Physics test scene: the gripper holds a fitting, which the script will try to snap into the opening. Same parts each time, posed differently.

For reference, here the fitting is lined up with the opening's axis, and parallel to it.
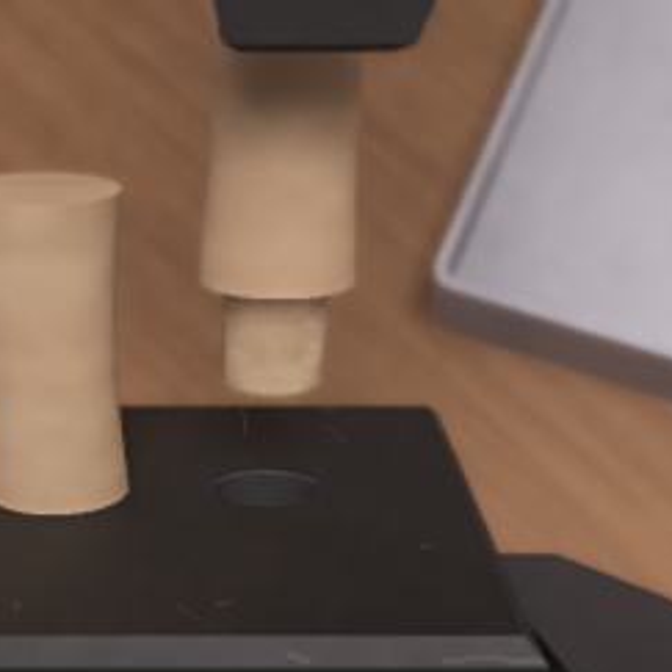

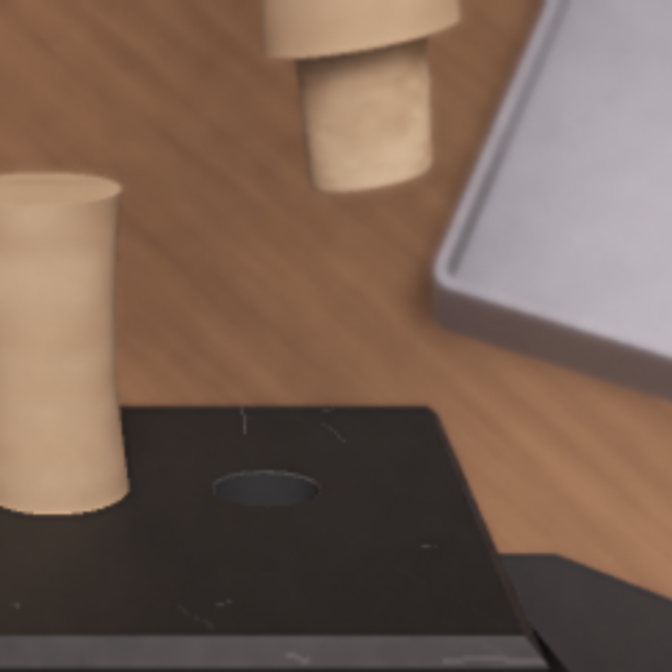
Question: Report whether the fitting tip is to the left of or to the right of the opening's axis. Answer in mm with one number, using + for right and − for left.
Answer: 5.5
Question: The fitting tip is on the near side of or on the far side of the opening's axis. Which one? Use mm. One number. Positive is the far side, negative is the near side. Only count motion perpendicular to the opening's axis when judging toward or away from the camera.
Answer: -8.0
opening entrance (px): (266, 488)

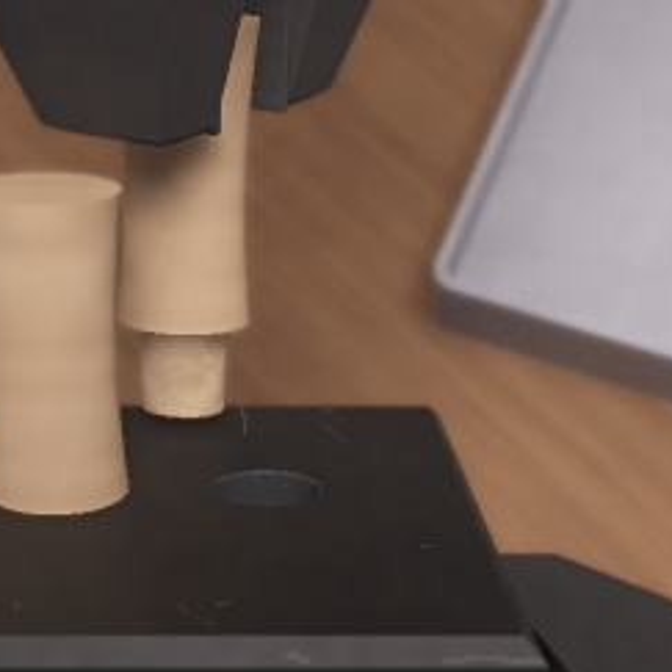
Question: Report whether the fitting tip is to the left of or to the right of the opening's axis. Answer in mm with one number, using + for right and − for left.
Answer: -6.9
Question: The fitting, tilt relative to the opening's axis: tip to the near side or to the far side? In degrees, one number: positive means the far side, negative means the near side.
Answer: -4
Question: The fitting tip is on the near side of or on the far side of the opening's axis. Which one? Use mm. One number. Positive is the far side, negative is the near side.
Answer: 13.5
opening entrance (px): (266, 488)

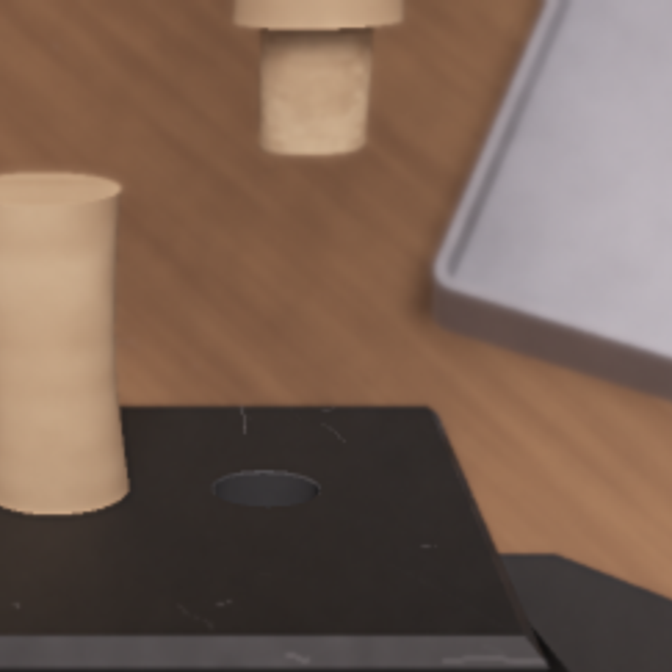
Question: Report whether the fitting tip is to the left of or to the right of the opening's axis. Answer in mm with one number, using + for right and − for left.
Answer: 1.9
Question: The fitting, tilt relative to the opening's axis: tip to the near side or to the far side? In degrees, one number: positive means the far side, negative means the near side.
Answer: -2
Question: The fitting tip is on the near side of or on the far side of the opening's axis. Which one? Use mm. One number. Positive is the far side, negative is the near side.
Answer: 3.4
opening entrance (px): (266, 488)

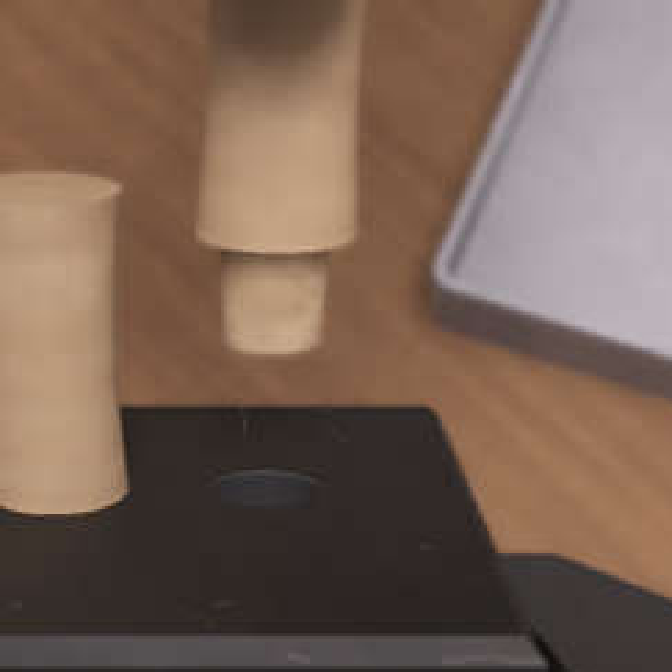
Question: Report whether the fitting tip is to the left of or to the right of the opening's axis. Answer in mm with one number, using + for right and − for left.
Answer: -0.2
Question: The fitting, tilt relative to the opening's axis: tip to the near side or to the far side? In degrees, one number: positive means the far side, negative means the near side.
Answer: 0
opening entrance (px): (266, 488)

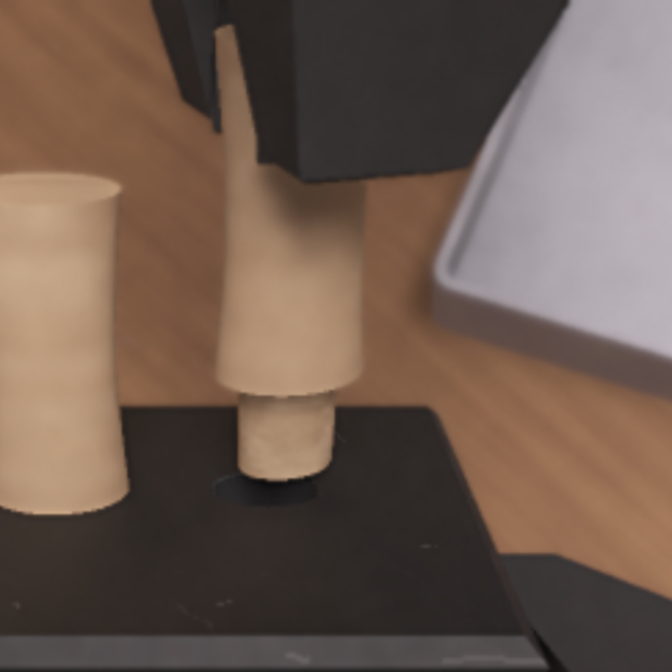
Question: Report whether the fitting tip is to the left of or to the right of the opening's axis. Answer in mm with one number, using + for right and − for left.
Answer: 1.3
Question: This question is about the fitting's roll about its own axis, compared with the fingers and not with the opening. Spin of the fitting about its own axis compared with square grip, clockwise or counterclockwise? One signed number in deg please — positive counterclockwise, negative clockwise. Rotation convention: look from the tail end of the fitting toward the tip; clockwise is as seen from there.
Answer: -2
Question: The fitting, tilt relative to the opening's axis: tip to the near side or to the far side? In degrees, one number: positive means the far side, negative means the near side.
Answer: 2
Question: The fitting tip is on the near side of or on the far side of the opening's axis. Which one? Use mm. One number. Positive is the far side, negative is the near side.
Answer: 0.3
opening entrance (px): (266, 488)

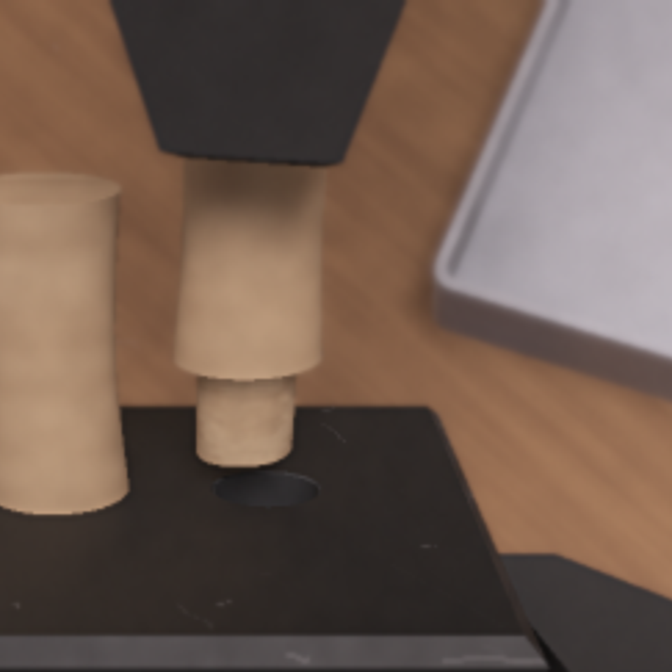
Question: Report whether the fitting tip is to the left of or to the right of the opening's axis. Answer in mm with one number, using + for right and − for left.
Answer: -1.8
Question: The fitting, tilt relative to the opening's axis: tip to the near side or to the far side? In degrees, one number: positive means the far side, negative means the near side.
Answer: 0
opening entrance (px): (266, 488)

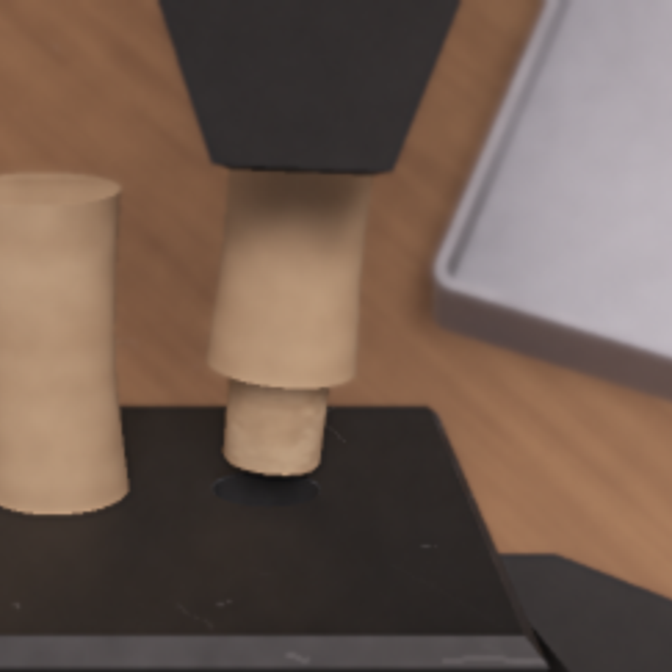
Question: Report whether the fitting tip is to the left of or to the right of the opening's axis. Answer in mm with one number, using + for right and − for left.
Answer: 0.2
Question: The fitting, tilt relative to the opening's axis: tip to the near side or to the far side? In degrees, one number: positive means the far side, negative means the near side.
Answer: -1
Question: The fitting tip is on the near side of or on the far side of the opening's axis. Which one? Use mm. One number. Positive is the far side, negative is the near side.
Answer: 0.1
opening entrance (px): (266, 488)
